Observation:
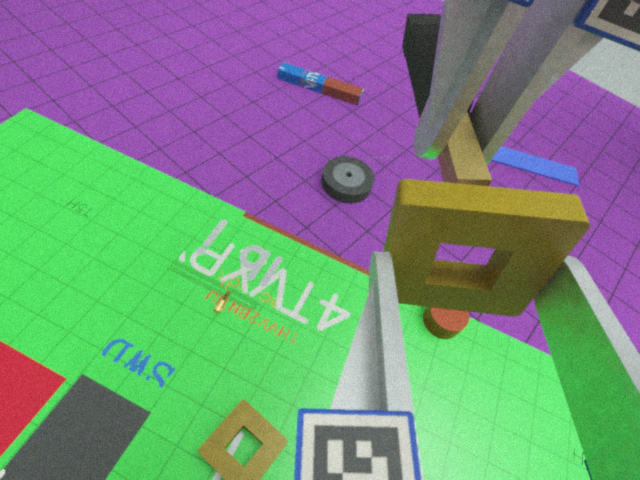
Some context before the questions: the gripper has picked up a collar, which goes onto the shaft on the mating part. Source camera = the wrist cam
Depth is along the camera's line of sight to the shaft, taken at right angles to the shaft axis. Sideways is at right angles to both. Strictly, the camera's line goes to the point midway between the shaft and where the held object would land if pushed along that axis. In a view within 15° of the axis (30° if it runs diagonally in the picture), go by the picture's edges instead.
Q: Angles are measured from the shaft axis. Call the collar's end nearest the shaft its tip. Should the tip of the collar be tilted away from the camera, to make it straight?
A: No
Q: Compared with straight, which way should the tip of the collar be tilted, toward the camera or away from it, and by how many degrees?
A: Toward the camera, 2.9°
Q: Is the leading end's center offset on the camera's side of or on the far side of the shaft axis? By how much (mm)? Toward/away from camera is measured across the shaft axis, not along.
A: 9 mm to the far side
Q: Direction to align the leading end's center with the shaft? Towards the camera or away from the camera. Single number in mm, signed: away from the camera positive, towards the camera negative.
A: -9
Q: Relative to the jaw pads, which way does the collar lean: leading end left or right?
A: Right
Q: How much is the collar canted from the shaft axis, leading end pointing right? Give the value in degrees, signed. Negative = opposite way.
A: 5.4
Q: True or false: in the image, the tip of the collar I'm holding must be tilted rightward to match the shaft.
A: False
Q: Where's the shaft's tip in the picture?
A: x=469, y=191
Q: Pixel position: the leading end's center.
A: x=463, y=242
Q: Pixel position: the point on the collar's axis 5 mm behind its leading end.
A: x=465, y=259
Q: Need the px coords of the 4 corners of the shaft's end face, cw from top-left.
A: x=457, y=179, x=492, y=179, x=481, y=203, x=449, y=203
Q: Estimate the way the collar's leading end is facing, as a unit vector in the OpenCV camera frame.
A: [0.13, -0.76, 0.63]
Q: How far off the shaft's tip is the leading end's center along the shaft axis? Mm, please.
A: 7 mm
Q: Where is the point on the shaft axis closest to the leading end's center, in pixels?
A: x=476, y=214
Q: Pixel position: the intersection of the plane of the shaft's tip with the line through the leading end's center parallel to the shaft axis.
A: x=457, y=220
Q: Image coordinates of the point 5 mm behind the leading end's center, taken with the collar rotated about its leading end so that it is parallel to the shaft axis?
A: x=468, y=259
